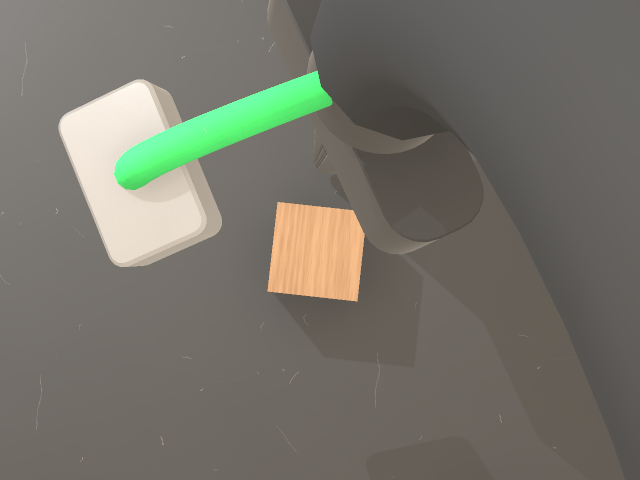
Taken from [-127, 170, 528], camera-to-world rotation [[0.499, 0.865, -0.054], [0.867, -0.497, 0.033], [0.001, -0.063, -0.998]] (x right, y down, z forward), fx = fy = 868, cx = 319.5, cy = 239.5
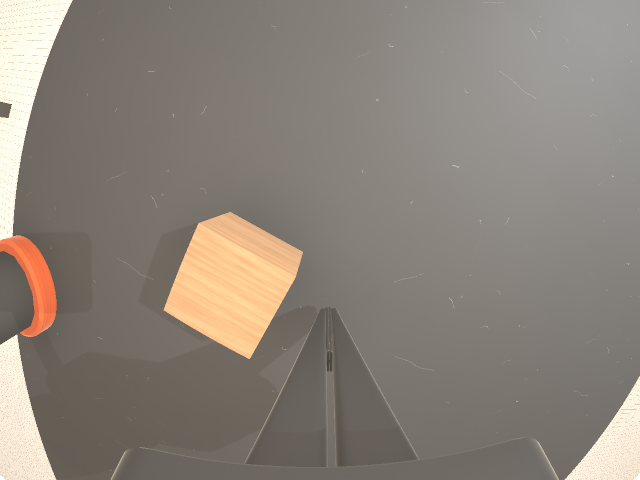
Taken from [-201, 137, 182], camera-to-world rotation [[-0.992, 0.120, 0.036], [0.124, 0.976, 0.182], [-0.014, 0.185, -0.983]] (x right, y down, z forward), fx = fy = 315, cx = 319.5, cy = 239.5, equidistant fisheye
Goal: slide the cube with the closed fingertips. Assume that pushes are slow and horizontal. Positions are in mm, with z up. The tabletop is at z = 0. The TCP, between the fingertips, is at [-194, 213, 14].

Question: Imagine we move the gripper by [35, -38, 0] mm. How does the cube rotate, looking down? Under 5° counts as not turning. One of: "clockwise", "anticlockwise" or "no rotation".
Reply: anticlockwise

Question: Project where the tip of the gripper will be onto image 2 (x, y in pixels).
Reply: [257, 260]

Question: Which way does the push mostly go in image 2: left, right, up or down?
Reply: left
